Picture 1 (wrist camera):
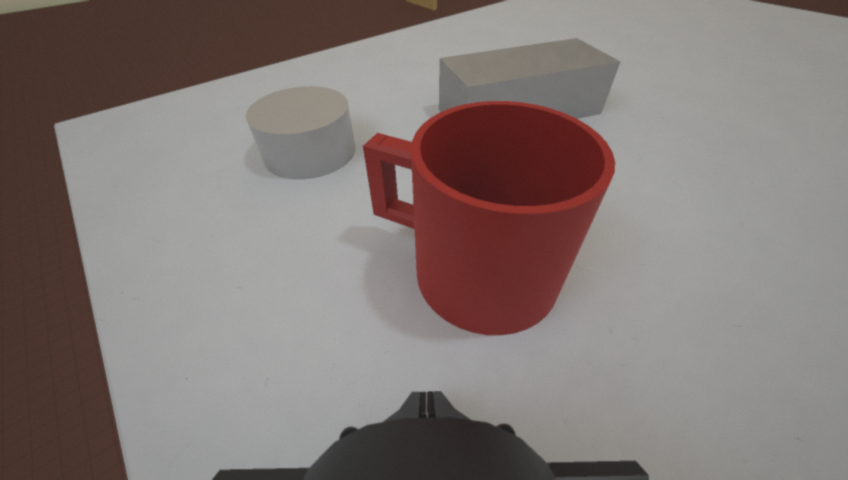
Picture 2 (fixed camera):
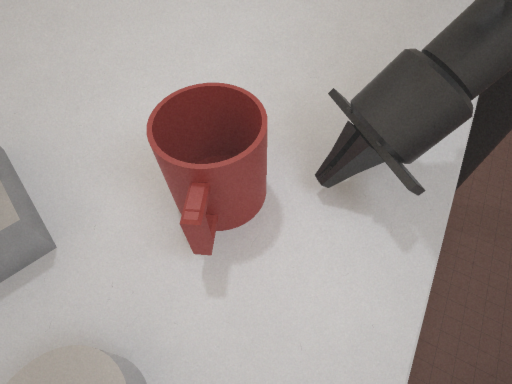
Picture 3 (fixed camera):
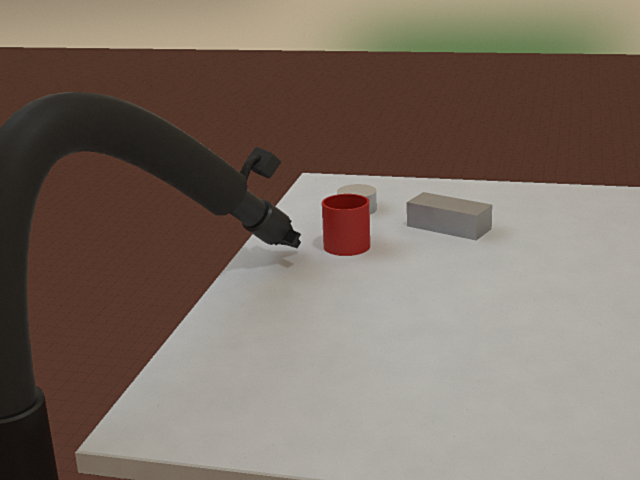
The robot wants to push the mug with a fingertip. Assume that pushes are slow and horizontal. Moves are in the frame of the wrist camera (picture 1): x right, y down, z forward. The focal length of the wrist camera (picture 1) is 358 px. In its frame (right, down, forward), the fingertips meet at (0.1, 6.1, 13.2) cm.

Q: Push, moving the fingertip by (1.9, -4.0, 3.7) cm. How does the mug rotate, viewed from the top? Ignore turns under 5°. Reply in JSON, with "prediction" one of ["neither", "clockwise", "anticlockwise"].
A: {"prediction": "neither"}
